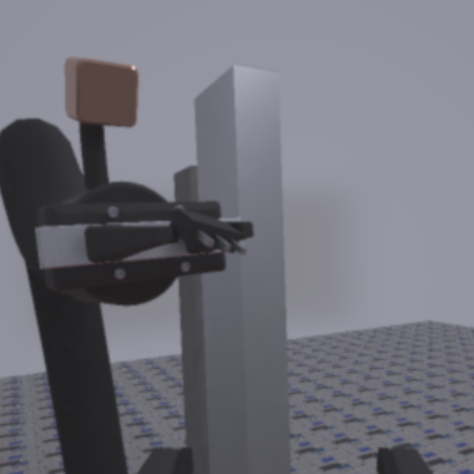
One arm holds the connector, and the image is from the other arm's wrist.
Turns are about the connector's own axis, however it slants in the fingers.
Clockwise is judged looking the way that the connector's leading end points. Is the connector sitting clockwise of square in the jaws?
No

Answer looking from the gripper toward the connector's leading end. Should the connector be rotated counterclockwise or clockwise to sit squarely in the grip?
Clockwise

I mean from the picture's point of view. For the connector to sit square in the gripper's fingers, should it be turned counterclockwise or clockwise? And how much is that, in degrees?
17° counterclockwise
